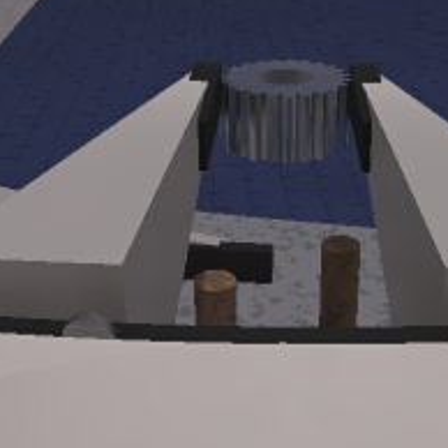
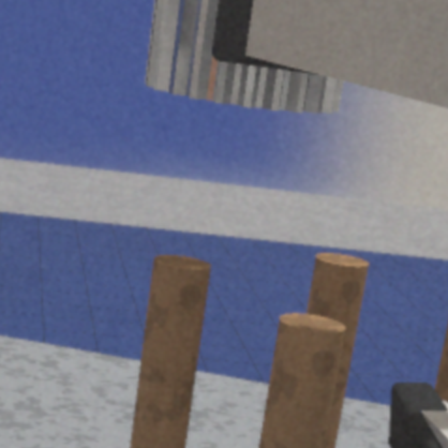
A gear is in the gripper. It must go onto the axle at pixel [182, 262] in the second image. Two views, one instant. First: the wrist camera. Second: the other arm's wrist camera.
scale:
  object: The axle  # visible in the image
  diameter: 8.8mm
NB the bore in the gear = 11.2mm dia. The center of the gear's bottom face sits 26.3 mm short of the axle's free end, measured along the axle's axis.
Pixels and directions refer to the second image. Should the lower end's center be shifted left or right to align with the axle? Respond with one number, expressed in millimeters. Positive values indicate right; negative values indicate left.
-5.1
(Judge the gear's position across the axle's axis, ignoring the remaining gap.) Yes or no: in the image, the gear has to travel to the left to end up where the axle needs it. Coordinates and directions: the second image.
Yes
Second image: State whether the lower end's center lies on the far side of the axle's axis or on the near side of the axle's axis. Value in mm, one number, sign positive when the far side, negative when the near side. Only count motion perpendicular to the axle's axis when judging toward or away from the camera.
-12.3
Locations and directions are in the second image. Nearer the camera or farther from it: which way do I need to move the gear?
Farther from it.
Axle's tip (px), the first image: [340, 244]
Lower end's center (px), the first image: [285, 139]
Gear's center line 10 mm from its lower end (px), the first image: [285, 93]
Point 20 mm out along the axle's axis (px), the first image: [343, 160]
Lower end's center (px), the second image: [241, 96]
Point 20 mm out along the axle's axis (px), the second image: [200, 128]
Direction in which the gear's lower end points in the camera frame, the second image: [-0.13, 0.94, 0.32]
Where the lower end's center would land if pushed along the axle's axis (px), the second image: [214, 285]
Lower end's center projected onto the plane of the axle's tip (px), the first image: [284, 253]
